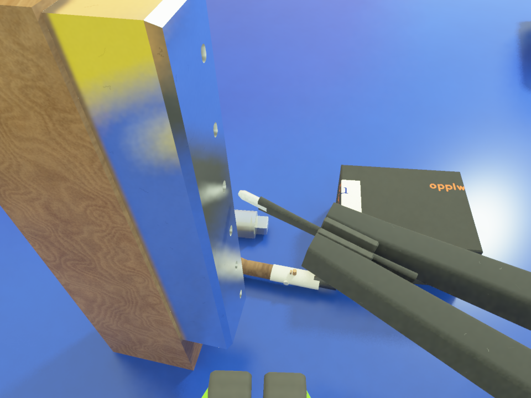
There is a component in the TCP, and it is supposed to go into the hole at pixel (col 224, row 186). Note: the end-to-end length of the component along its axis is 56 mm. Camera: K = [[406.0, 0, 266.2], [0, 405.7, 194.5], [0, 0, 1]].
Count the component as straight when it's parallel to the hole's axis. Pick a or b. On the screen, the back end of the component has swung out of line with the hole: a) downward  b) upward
a
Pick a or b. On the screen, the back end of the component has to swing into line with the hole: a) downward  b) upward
b
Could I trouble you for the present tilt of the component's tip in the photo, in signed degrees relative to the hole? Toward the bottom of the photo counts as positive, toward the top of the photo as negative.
-17°
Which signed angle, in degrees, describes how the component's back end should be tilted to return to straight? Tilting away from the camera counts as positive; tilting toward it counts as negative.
+3°
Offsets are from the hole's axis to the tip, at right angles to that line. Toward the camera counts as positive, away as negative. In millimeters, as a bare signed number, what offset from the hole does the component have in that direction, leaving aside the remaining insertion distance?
-10
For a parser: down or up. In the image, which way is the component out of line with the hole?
down
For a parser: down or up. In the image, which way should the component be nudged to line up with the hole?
up
